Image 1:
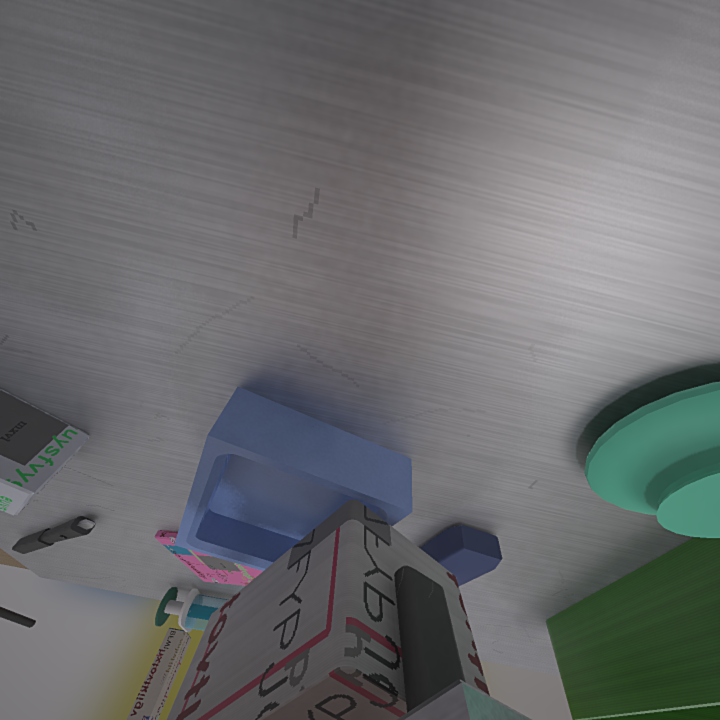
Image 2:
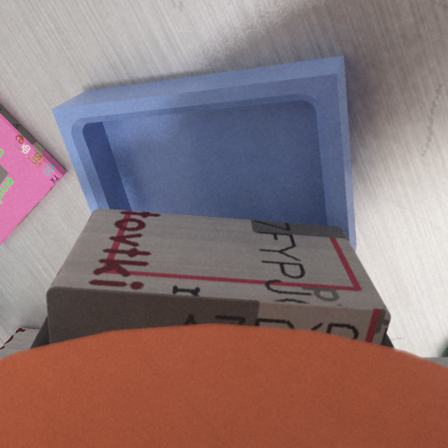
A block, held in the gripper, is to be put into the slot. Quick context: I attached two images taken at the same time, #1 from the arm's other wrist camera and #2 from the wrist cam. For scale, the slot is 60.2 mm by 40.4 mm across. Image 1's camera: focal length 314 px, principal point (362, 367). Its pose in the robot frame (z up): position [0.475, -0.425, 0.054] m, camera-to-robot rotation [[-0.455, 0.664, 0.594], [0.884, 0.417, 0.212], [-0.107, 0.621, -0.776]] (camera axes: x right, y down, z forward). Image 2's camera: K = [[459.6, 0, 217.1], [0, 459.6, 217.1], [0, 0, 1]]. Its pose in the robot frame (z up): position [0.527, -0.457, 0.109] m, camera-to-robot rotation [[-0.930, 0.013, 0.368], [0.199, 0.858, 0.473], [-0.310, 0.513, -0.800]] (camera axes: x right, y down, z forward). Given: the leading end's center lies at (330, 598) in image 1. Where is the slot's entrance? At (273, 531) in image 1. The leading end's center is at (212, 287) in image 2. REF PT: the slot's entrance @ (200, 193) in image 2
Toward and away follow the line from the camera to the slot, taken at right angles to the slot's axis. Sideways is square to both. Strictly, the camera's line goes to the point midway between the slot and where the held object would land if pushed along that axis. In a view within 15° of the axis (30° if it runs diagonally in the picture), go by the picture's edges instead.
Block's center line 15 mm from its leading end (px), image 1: (323, 666)
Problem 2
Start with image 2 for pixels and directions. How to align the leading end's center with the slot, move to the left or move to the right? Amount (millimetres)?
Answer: 14.6 mm left
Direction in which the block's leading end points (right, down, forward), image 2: [-0.01, -0.42, 0.91]
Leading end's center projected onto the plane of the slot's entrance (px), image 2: (228, 257)
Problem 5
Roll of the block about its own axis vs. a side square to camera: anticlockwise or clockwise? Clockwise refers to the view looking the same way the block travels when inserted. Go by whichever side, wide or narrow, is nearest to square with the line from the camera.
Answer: Clockwise
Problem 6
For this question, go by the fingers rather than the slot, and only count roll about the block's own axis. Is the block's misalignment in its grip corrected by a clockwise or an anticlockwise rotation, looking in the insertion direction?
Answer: Anticlockwise
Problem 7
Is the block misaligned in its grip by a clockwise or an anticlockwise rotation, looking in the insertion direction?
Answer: Clockwise
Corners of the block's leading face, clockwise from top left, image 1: (208, 616), (353, 495), (459, 578), (312, 676)
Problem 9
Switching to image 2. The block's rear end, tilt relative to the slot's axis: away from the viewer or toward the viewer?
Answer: Toward
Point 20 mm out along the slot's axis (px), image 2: (169, 236)
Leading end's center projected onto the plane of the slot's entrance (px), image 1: (338, 547)
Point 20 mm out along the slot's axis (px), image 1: (246, 615)
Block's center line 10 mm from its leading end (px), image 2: (212, 312)
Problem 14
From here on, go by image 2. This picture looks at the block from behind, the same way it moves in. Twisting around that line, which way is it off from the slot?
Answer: Clockwise.
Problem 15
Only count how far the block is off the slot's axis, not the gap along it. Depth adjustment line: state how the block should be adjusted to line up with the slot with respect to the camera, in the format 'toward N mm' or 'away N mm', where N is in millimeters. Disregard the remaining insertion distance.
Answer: toward 13.5 mm
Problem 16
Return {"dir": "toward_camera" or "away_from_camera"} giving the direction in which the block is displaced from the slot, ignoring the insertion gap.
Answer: {"dir": "away_from_camera"}
